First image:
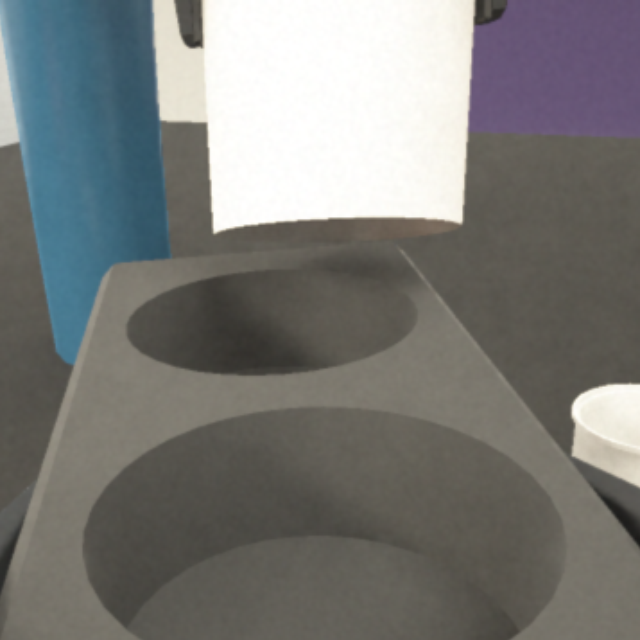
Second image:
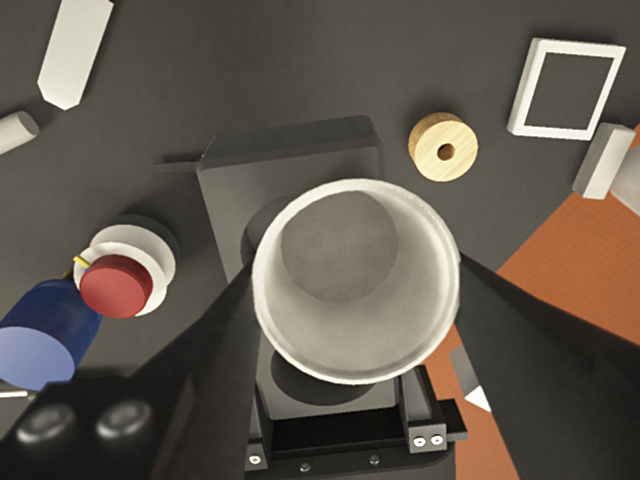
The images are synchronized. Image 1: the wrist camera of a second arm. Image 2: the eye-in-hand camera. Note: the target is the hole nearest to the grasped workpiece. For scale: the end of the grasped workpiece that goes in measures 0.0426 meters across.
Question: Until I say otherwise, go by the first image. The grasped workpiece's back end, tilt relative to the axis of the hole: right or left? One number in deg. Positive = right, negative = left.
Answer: 1

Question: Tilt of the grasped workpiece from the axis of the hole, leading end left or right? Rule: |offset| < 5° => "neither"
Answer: neither

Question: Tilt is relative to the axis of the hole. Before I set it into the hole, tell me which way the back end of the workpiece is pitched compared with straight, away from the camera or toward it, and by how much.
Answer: Away from the camera by 21°

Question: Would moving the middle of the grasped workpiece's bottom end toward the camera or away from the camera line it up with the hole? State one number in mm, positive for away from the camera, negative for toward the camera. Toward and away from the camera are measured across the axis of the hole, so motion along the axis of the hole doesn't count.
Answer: -9.5
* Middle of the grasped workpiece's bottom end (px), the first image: (335, 231)
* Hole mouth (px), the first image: (269, 314)
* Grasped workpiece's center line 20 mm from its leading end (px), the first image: (335, 112)
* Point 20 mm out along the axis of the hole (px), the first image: (264, 197)
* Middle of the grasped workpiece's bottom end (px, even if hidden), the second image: (339, 245)
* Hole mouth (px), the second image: (306, 253)
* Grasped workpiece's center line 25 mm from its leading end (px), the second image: (346, 260)
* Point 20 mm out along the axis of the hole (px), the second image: (306, 283)
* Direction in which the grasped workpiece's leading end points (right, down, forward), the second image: [-0.04, -0.16, 0.99]
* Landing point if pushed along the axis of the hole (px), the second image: (337, 230)
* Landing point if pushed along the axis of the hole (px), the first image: (335, 293)
